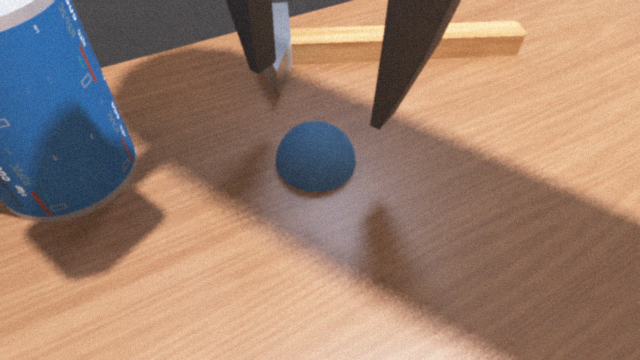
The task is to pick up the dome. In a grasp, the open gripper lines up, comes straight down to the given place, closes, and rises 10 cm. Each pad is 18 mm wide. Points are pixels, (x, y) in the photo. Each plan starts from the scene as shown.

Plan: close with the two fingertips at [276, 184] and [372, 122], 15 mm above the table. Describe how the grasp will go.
It slips out of the fingers as they lift.

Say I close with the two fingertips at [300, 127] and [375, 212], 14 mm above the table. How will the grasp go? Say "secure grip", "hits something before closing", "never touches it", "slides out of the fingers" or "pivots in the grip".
hits something before closing
